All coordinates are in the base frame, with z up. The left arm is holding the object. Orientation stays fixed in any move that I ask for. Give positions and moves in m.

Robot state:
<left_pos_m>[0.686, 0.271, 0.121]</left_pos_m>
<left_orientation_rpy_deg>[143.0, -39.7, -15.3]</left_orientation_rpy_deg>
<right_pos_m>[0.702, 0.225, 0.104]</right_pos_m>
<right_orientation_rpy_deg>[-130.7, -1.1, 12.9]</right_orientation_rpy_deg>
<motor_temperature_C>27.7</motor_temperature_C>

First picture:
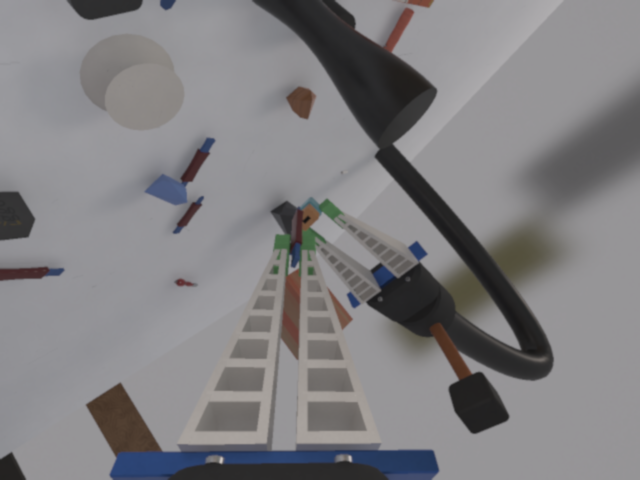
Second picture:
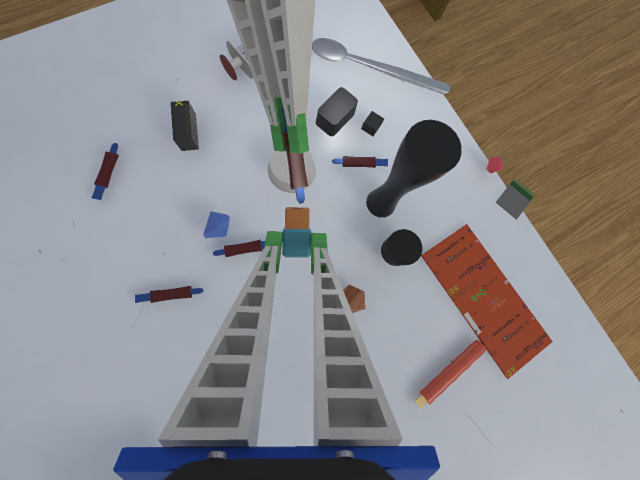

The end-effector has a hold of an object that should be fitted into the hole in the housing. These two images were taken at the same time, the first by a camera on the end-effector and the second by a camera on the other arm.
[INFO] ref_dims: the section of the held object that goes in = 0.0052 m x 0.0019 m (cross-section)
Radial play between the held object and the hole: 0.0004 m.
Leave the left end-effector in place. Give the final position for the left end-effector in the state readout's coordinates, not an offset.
[0.686, 0.271, 0.121]
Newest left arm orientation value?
[143.0, -39.7, -15.3]
